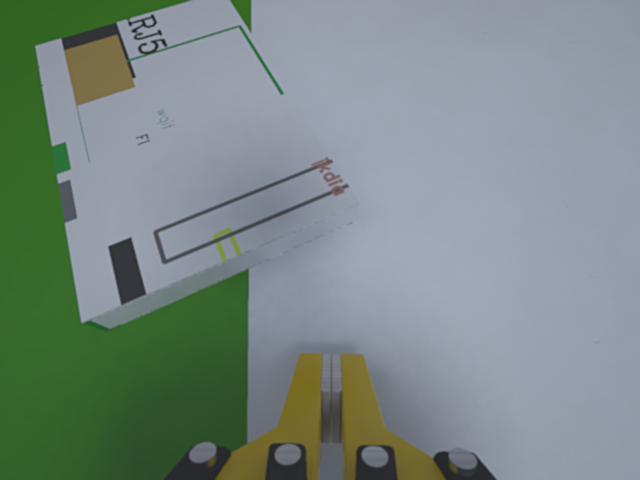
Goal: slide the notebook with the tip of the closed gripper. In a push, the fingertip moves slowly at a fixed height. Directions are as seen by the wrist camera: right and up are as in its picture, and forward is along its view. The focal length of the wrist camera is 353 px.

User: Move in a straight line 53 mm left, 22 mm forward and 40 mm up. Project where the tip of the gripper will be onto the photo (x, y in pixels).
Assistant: [178, 241]

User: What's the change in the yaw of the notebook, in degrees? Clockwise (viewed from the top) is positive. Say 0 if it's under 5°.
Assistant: 10
